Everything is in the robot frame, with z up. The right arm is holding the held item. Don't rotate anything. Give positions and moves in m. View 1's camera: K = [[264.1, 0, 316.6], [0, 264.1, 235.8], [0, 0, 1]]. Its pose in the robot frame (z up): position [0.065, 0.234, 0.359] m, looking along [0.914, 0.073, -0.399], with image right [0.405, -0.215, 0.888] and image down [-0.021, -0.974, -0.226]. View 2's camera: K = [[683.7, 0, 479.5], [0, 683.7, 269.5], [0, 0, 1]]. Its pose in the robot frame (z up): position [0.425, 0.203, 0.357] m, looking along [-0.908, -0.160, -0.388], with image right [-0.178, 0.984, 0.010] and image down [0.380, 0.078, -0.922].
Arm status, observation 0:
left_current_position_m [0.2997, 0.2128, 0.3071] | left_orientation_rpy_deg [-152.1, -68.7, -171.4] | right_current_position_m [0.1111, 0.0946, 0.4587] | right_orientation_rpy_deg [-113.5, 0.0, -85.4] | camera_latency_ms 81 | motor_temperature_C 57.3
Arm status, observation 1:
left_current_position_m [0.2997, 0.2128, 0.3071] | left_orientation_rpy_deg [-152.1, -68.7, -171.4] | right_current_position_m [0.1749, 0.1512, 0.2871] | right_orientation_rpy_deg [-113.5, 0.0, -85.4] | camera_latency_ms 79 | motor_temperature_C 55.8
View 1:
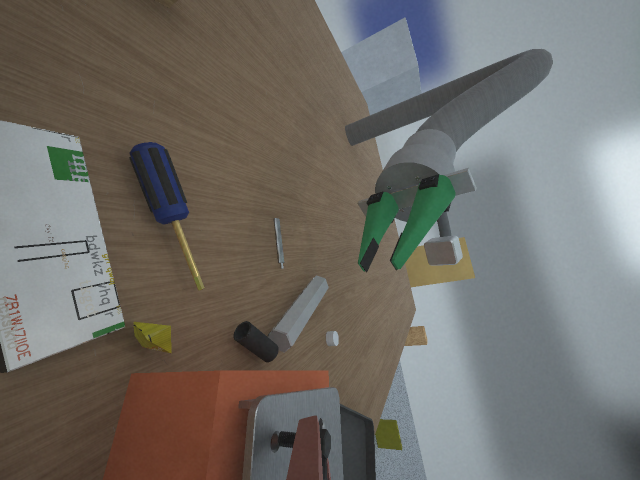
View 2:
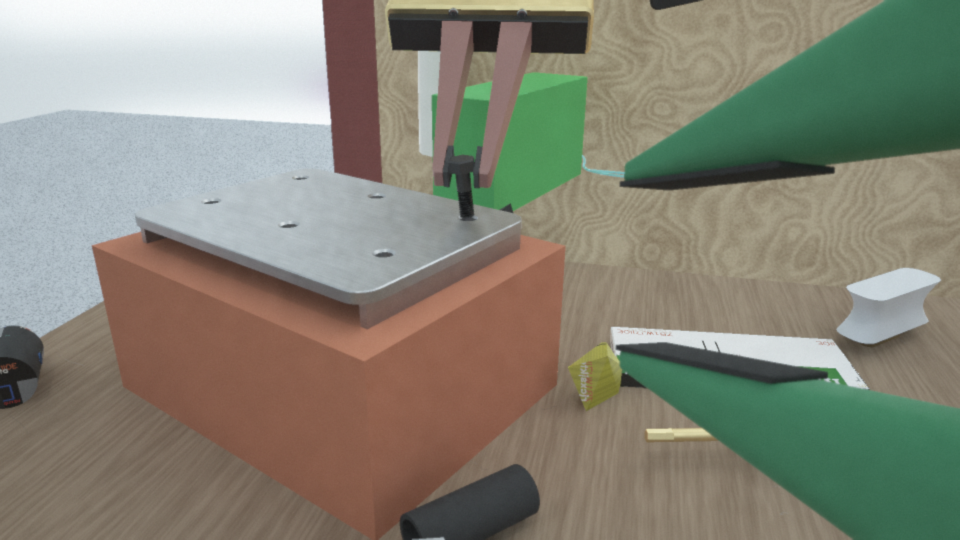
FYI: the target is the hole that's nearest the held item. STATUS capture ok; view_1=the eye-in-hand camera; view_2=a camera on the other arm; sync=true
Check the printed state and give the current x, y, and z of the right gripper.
[0.1749, 0.1512, 0.2871]
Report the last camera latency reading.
79 ms
